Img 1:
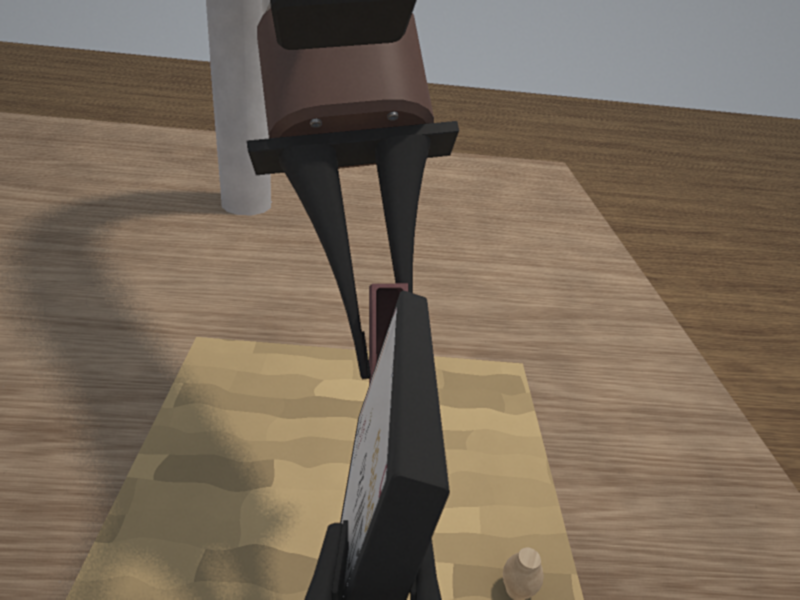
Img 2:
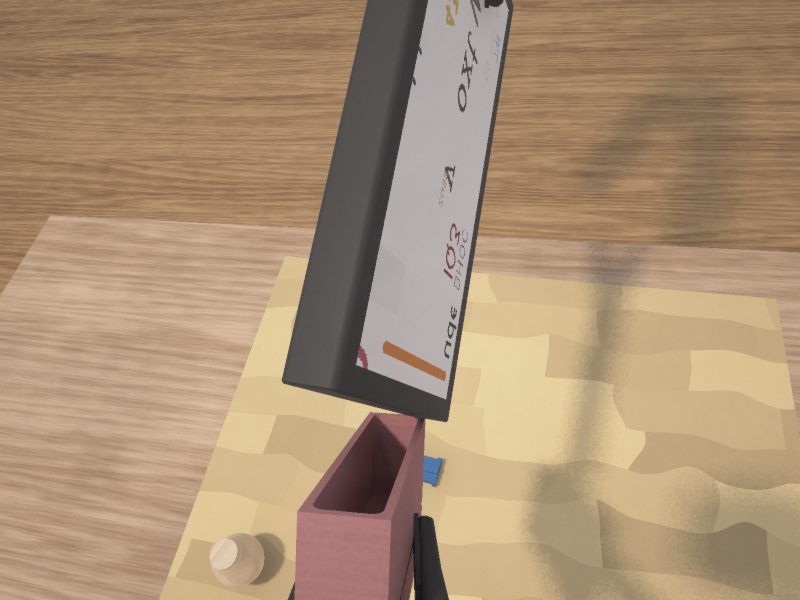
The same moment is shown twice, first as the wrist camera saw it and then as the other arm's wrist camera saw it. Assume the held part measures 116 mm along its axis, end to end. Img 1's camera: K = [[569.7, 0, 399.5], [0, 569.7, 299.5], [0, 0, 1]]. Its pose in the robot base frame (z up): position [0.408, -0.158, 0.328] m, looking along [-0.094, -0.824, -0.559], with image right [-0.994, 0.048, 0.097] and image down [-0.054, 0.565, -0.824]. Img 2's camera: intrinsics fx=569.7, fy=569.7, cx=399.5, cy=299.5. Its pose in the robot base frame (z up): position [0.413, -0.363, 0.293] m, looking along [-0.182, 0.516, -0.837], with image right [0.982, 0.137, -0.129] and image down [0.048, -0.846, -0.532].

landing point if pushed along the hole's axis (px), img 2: x=378, y=451
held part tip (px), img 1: x=391, y=361
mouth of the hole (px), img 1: x=390, y=359
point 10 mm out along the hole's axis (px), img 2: x=379, y=401
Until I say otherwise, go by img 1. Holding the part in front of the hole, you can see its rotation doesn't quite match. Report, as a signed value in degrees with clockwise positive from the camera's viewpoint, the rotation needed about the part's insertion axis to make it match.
-17 degrees
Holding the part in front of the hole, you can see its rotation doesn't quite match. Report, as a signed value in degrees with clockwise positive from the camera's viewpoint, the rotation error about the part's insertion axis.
+17 degrees
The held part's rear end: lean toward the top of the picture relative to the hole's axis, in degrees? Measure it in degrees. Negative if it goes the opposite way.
-17
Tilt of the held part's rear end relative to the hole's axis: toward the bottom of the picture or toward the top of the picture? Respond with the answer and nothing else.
down
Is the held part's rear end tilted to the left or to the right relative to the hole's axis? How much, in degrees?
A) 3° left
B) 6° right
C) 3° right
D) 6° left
D
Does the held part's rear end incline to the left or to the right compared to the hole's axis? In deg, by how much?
left, 6°
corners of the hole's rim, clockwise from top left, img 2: x=374, y=413, x=419, y=417, x=382, y=515, x=309, y=508
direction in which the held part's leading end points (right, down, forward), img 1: [0.01, -0.28, 0.96]
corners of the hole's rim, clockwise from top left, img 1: x=376, y=287, x=404, y=287, x=404, y=431, x=376, y=432
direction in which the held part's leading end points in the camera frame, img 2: [-0.18, 0.96, -0.22]
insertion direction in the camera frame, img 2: [-0.04, 1.00, 0.06]
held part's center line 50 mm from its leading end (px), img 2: x=423, y=176
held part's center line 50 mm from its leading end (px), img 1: x=386, y=427
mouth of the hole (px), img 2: x=377, y=451
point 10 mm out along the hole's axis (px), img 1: x=392, y=362
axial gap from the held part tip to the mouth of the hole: 9.1 mm
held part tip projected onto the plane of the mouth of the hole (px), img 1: x=389, y=359
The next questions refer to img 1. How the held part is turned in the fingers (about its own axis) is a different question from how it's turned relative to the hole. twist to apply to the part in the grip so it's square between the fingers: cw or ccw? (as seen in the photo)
ccw
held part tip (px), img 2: x=380, y=406
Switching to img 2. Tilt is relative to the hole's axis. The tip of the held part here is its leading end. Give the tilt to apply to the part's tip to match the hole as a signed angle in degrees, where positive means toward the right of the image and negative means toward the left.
+9°
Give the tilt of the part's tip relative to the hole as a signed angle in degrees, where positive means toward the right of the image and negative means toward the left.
-9°
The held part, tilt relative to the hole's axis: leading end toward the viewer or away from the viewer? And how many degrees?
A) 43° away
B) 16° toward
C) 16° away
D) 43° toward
B
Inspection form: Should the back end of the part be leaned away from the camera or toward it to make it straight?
The back end should be leaned 16° toward the camera.
